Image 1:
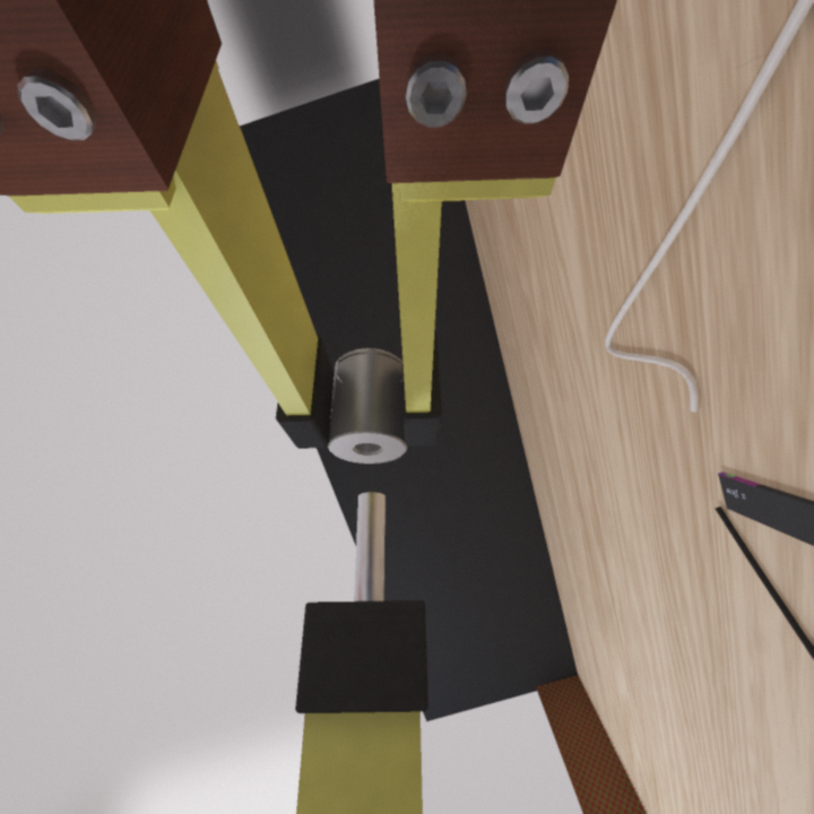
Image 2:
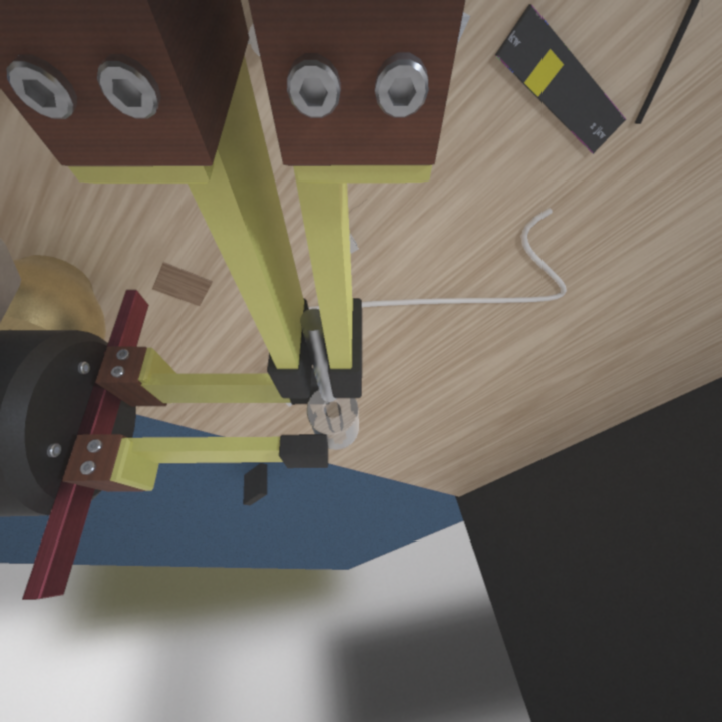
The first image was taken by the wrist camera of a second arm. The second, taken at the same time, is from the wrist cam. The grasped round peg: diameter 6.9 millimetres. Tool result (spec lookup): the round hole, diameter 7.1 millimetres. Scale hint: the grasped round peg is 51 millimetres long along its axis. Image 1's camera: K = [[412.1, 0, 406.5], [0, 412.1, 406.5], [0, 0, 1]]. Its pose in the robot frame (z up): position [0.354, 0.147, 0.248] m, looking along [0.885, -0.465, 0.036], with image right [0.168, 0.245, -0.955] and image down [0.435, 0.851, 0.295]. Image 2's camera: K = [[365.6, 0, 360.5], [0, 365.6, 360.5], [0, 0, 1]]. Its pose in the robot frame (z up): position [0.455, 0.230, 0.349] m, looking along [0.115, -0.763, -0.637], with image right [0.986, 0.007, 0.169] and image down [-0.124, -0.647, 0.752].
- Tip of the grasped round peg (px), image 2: (329, 393)
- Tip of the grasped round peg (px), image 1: (371, 496)
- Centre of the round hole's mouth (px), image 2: (332, 408)
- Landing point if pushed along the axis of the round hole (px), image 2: (332, 405)
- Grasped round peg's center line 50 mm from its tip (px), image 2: (313, 322)
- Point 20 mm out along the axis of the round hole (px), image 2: (328, 390)
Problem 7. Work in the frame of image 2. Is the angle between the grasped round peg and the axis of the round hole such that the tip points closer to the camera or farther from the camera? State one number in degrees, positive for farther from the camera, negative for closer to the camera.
0.0
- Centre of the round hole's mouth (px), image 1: (367, 449)
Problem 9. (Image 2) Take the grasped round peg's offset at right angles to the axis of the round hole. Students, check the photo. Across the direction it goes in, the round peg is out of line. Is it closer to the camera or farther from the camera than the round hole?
Farther
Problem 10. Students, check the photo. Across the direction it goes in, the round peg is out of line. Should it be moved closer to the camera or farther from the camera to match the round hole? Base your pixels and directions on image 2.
Closer
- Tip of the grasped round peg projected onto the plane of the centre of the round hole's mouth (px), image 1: (373, 449)
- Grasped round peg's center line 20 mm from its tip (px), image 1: (369, 579)
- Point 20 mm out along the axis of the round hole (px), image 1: (365, 522)
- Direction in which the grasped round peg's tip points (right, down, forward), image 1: [-0.01, -0.87, 0.49]
